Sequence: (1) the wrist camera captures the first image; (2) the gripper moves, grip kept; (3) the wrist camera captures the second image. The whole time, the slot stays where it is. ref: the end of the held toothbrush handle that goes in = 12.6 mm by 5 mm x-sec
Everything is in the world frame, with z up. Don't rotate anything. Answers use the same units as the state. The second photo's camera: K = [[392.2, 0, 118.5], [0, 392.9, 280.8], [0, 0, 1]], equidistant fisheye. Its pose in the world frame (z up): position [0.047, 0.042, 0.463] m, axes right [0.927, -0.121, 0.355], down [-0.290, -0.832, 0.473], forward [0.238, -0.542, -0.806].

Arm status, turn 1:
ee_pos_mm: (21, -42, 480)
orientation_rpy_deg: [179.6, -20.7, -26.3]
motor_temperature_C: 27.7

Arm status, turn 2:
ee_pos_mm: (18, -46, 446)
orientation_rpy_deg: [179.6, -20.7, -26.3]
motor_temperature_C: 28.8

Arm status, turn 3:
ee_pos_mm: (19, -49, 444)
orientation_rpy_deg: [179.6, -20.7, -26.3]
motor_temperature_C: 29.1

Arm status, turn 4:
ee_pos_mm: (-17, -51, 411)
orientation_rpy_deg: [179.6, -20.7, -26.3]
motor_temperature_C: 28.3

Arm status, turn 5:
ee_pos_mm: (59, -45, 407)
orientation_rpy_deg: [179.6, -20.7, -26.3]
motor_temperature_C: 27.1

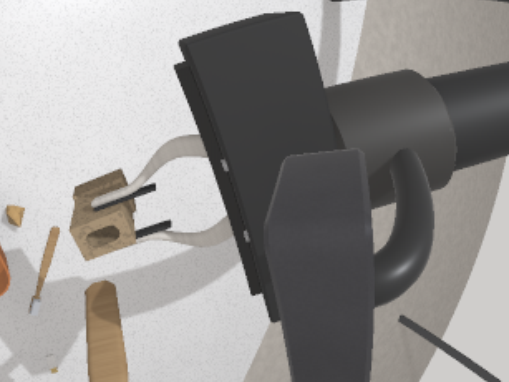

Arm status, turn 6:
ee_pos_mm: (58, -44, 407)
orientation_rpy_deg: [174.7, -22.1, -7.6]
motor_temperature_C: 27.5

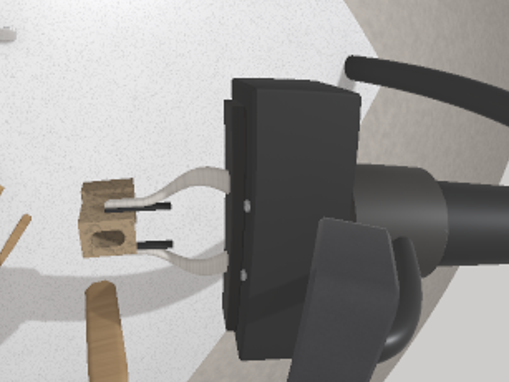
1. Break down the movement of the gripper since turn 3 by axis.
(39, 5, -37)
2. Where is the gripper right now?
(58, -44, 407)
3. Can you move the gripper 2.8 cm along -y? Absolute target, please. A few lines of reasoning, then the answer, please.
Now at (58, -44, 407)
Move by (0, -28, 0)
x: 58 + 0 = 58
y: -44 - 28 = -72
z: 407 + 0 = 407
=> (58, -72, 407)
